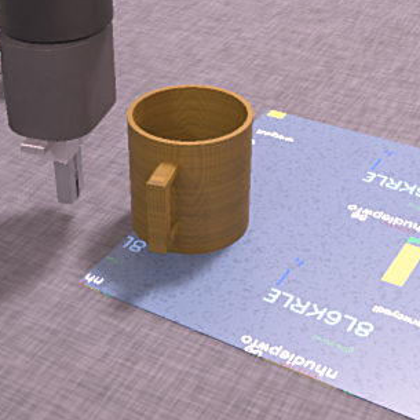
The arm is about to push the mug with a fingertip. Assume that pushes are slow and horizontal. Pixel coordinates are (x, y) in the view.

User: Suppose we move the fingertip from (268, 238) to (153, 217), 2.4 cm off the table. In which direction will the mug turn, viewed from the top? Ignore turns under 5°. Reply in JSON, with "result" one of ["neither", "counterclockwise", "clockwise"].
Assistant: {"result": "clockwise"}

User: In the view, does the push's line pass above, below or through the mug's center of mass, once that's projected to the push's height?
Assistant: Below it

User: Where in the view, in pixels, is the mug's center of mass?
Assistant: (187, 180)
